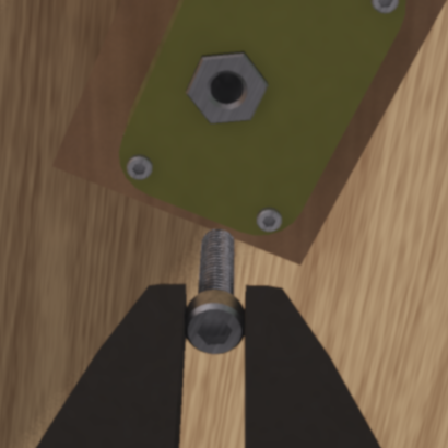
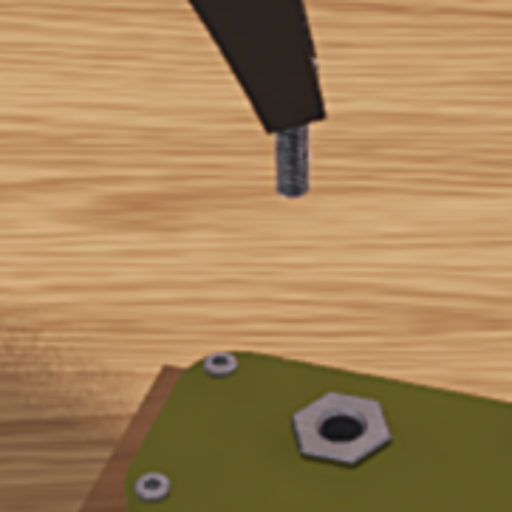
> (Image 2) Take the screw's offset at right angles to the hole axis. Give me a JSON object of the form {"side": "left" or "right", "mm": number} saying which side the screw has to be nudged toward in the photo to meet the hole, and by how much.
{"side": "right", "mm": 7}
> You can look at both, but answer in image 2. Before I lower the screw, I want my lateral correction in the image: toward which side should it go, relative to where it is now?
The right.
